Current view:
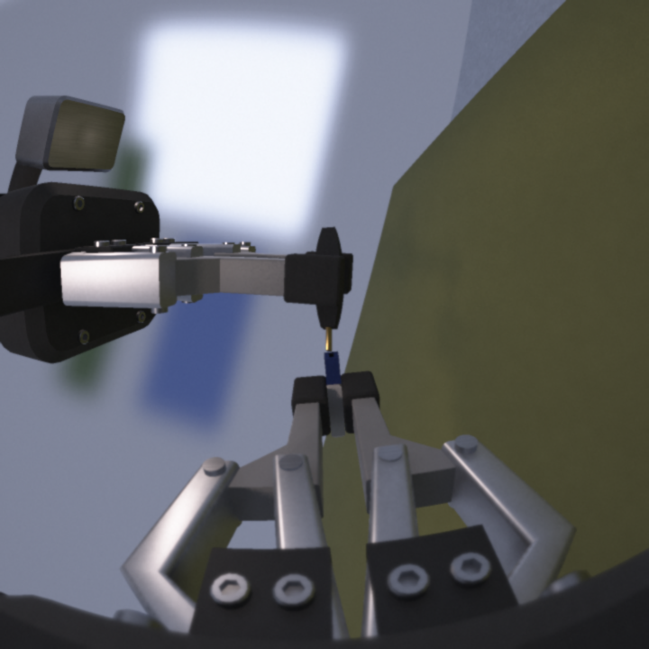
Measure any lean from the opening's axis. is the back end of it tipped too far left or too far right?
right
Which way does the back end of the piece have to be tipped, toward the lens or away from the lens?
Toward the lens
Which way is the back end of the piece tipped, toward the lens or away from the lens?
Away from the lens
